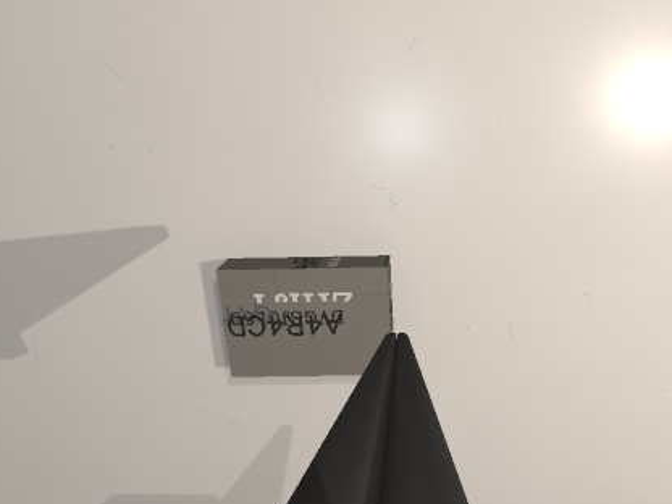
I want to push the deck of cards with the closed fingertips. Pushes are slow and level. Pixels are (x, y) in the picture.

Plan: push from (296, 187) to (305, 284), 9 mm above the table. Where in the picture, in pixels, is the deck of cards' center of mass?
(310, 316)

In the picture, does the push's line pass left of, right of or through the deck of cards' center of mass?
Through it

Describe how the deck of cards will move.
It slides along with almost no turn.
